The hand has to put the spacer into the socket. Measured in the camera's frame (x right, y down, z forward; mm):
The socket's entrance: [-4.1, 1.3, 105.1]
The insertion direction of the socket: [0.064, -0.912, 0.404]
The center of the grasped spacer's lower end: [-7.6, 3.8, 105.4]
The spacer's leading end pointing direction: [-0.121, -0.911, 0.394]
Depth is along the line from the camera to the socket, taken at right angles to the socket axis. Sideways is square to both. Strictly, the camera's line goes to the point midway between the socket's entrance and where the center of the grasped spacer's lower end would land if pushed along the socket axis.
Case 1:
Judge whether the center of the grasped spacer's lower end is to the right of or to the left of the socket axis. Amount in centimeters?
Left, 0.3 cm
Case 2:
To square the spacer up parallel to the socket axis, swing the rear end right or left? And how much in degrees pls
Left, 11 degrees
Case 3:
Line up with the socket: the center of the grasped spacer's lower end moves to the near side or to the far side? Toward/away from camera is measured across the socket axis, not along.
Near side
